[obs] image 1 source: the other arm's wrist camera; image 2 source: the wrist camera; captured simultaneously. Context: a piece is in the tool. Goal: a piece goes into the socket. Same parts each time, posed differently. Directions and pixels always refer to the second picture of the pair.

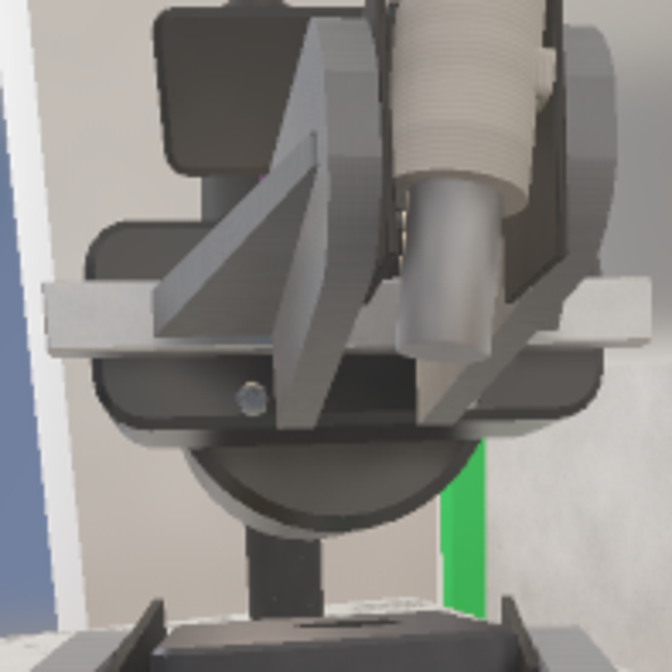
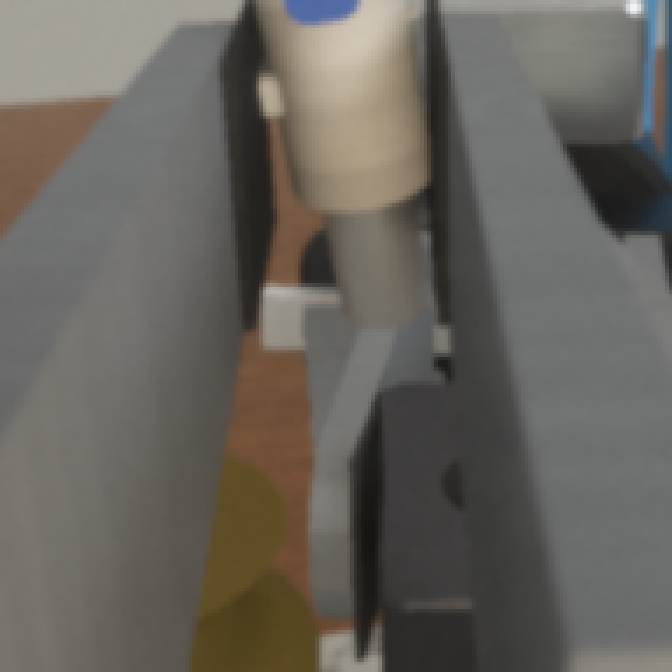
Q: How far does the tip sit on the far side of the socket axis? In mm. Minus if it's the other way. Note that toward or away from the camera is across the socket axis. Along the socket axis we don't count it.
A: -3
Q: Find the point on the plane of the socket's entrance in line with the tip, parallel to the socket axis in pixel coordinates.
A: (393, 502)
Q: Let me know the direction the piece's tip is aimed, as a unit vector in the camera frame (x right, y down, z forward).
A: [0.15, 0.92, 0.37]

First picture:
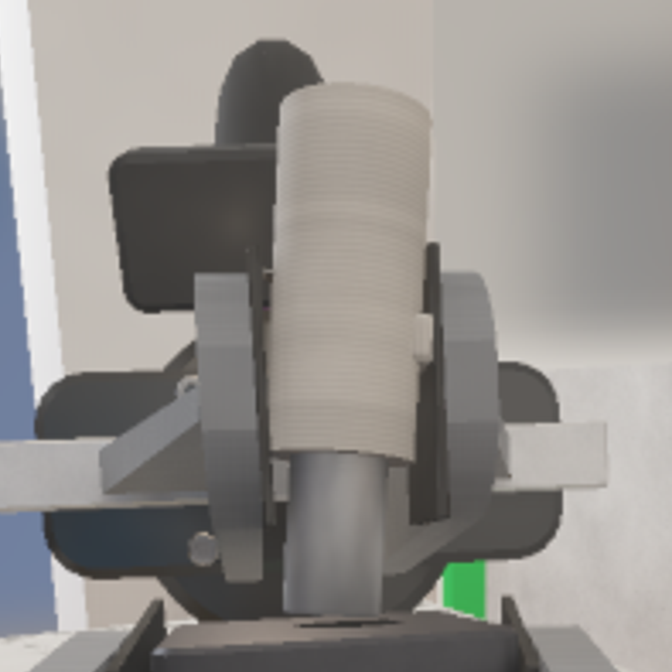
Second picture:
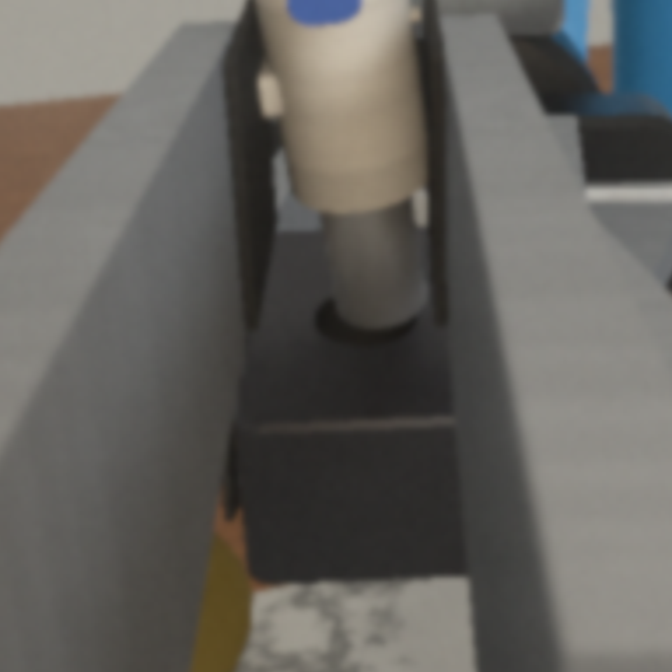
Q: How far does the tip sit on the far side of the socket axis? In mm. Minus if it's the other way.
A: 1
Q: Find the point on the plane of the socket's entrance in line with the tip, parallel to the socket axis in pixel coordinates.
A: (381, 311)
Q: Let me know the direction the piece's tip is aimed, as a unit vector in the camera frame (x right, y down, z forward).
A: [0.13, 0.91, 0.38]
